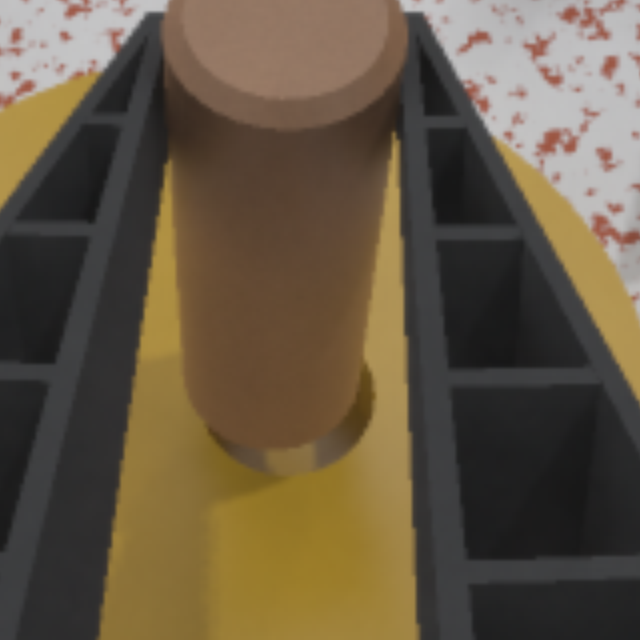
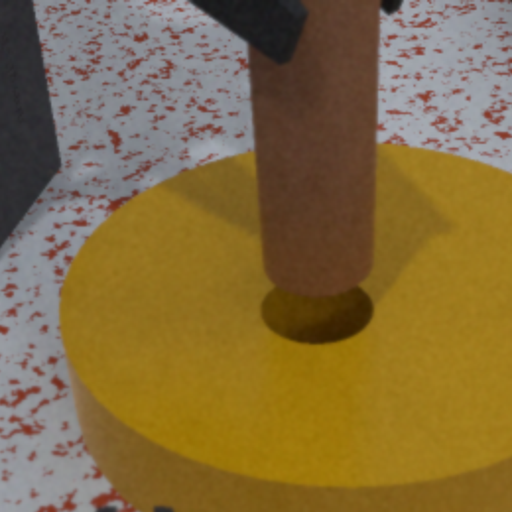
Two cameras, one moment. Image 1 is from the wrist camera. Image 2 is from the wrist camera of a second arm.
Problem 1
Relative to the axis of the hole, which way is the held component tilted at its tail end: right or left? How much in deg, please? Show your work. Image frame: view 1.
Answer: Tip at (271, 376)
50 mm back along its center line: (278, 174)
If it were straight, that would be at (252, 181)
The difference has a component of 27.4 px right
At about 9.2 px/mm, that's 27.4 / 9.2 = 3.0 mm
Its tail end leans asin(3.0 / 50) = 3° that way, so its tip points left
Answer: right, 3°

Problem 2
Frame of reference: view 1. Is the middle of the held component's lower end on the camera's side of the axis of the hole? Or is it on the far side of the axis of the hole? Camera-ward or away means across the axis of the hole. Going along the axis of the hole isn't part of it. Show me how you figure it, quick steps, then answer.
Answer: View 1: tip at (271, 376), hole at (287, 394)
View 2: tip at (318, 267), hole at (316, 308)
Let g be the gap along the axis, d the offset away from view 1's camera, and s the offset to the right in view 1
s ≈ -2.0 mm
In view 1 it looks 2.6 mm out along the axis: 0.42 g + 0.91 d + 0.01 s = 2.6
In view 2 it looks 8.7 mm out along the axis: 0.8 g - 0.38 d - 0.47 s = 8.7
Solving: g = 9.1 mm, d = -1.3 mm
Answer: camera's side

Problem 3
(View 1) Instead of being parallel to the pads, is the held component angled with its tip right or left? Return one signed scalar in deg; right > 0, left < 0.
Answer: -3

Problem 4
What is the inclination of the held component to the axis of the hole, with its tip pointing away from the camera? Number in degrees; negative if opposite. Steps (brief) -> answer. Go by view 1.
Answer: If it were straight, the held component would be seen about 25° from end-on
It's seen about 26° from end-on
Its tail end leans 26 - 25 = 1° away from the camera, so its tip points towards the camera
Answer: -1
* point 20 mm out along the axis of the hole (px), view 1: (281, 331)
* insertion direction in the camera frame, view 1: [-0.03, 0.66, 0.75]
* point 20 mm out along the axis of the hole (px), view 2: (317, 230)
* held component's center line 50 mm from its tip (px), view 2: (313, 47)
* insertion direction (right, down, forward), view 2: [0.06, 0.72, 0.70]
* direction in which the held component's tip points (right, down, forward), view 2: [0.09, 0.68, 0.73]
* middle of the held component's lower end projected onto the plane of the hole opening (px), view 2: (318, 302)
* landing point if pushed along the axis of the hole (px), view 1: (273, 404)

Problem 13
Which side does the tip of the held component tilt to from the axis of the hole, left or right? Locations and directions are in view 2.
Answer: right

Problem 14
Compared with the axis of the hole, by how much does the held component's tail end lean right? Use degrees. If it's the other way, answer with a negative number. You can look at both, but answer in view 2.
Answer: -2
